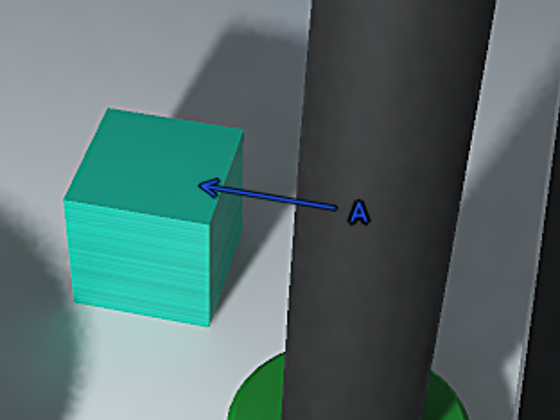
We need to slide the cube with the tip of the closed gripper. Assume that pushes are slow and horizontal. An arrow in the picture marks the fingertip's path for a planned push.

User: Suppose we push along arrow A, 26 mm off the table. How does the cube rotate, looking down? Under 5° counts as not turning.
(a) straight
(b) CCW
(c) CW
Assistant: b
